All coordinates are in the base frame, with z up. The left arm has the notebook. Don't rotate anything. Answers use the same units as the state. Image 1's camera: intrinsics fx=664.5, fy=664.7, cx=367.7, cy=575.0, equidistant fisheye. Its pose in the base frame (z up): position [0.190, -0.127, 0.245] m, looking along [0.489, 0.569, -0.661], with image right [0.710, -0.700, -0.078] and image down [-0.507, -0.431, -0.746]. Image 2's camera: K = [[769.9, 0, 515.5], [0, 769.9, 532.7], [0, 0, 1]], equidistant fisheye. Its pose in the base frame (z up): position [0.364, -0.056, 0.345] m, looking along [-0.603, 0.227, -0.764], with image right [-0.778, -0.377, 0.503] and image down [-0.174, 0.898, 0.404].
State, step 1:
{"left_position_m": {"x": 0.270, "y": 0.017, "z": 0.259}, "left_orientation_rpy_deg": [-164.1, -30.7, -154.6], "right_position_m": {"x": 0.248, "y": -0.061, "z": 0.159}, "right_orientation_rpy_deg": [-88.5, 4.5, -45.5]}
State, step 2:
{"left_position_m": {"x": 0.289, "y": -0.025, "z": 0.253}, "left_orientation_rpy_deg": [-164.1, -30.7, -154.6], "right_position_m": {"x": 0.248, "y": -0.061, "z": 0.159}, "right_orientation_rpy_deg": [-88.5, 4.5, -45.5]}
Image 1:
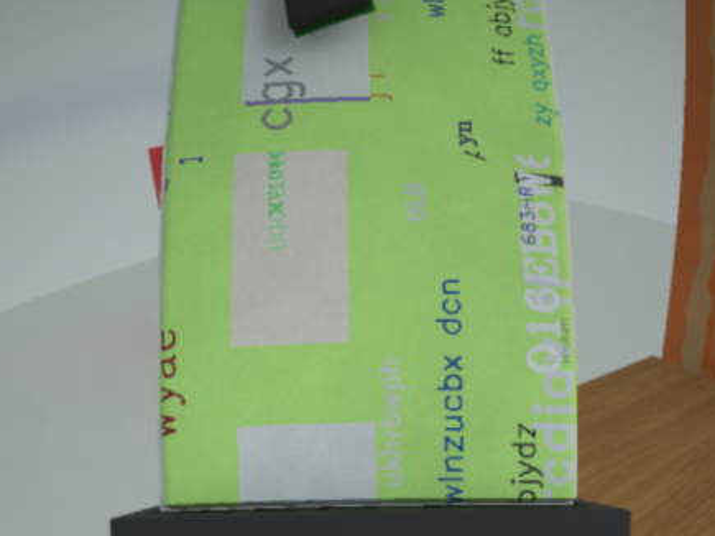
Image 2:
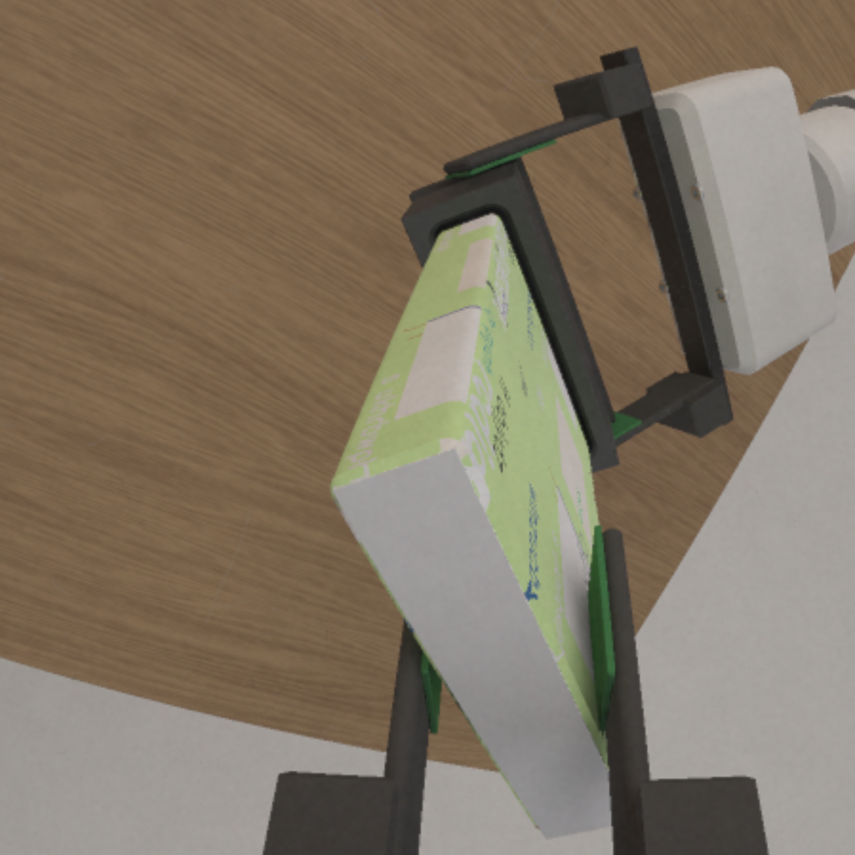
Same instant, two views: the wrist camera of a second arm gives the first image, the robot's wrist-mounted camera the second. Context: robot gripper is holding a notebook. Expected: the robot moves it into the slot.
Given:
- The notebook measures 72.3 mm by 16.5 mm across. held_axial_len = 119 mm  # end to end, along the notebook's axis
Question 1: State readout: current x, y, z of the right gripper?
{"x": 0.248, "y": -0.061, "z": 0.159}
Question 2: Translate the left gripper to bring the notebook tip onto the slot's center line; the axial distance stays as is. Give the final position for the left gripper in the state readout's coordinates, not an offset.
{"x": 0.289, "y": -0.025, "z": 0.253}
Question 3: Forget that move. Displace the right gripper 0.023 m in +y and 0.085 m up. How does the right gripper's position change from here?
{"x": 0.000, "y": 0.023, "z": 0.085}
